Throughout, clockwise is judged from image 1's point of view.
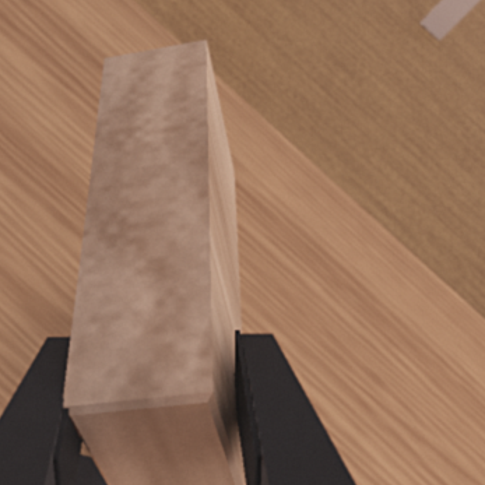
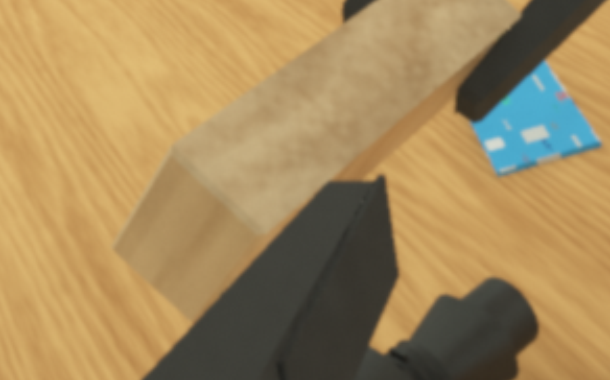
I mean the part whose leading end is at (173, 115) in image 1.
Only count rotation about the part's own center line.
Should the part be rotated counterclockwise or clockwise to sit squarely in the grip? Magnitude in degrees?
Clockwise, 11°

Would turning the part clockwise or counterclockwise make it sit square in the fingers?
Clockwise
